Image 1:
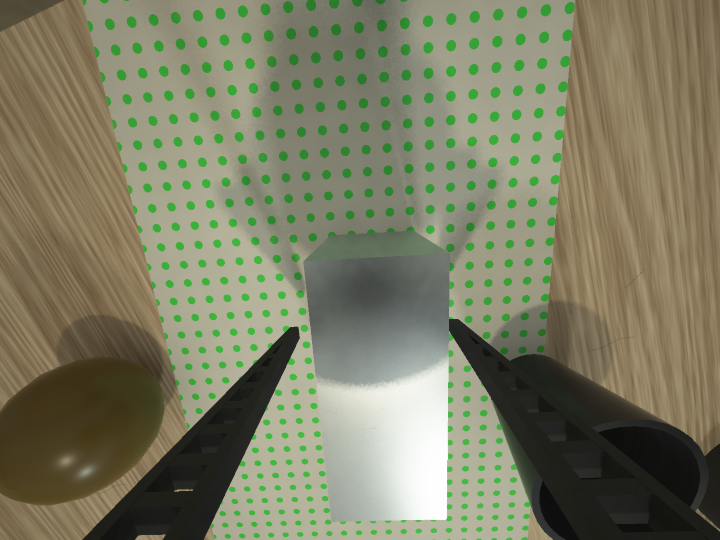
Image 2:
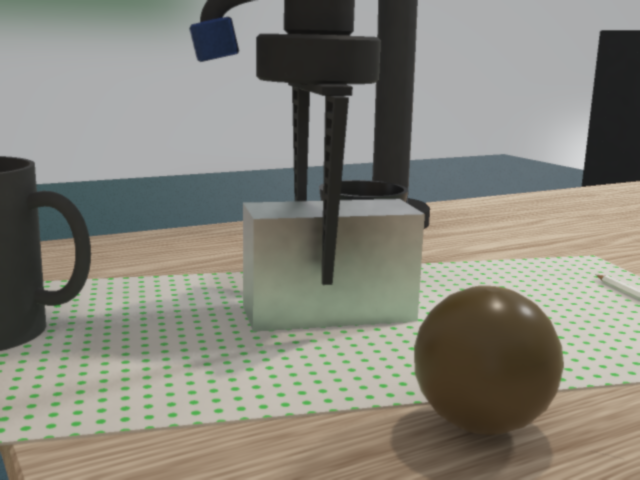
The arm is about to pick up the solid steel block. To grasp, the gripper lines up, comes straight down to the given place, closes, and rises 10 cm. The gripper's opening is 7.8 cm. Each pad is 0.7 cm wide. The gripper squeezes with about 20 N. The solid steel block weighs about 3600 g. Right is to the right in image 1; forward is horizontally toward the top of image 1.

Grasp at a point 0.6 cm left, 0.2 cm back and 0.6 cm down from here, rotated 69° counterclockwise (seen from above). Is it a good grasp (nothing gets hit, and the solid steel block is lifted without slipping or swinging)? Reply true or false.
false
